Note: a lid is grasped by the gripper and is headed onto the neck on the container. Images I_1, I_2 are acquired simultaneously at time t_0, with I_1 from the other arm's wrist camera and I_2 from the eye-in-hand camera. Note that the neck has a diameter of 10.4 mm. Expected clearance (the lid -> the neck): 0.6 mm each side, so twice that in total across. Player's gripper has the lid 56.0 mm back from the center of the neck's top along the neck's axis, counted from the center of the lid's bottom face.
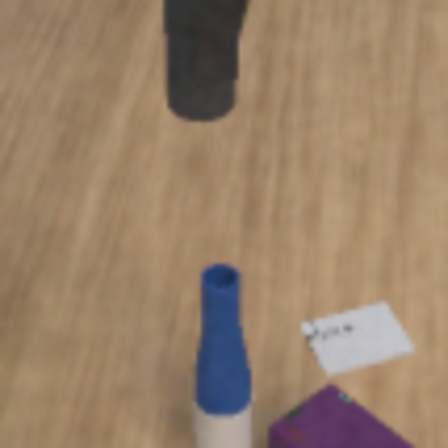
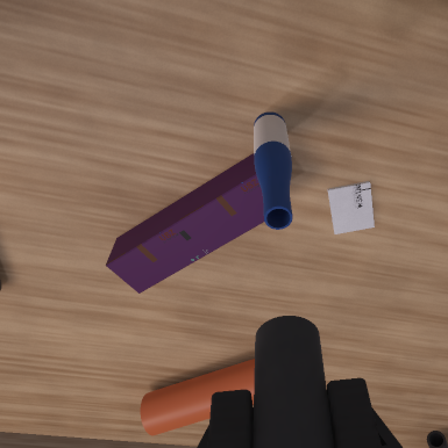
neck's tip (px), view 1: (220, 276)
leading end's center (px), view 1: (201, 101)
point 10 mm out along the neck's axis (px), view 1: (220, 247)
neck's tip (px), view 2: (278, 218)
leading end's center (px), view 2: (287, 337)
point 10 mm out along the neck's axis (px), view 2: (280, 235)
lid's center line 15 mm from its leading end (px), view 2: (290, 392)
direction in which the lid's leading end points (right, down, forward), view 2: [-0.05, -0.51, 0.86]
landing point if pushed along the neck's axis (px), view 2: (276, 209)
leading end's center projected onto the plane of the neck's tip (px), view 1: (205, 280)
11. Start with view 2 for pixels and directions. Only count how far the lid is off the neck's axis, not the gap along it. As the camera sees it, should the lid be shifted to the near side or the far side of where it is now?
the far side
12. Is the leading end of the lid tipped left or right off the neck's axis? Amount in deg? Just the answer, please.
2 deg right
